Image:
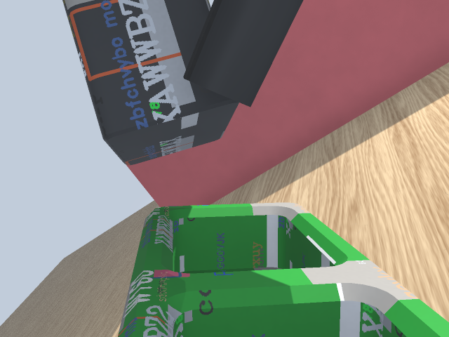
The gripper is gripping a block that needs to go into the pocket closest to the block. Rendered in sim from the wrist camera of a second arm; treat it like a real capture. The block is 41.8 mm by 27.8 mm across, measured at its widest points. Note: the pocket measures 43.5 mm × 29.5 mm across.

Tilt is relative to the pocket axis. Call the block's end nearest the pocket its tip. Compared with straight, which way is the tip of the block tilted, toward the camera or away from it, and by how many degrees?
Toward the camera, 14°
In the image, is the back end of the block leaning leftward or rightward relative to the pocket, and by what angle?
Leftward, 16°
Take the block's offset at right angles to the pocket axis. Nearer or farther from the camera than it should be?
farther
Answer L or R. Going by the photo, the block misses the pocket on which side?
L
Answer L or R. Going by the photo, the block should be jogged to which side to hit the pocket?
R
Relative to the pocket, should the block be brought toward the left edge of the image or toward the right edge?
It should be brought toward the right edge.
